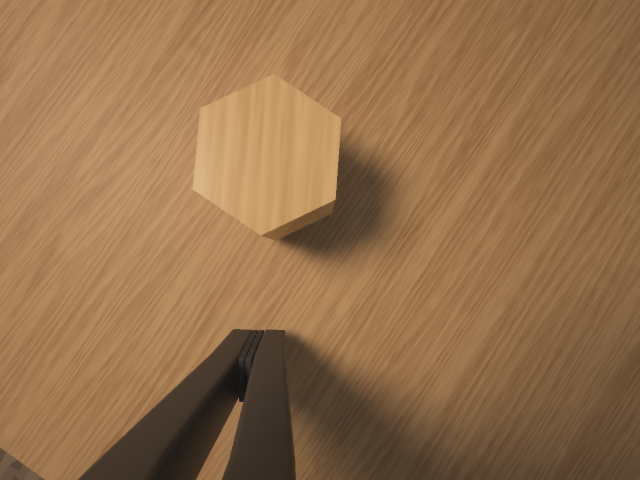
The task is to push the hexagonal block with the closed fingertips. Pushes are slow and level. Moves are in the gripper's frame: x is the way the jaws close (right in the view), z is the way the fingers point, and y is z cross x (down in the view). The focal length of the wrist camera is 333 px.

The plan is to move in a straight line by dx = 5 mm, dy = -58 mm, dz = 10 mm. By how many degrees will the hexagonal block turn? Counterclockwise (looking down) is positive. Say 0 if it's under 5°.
0
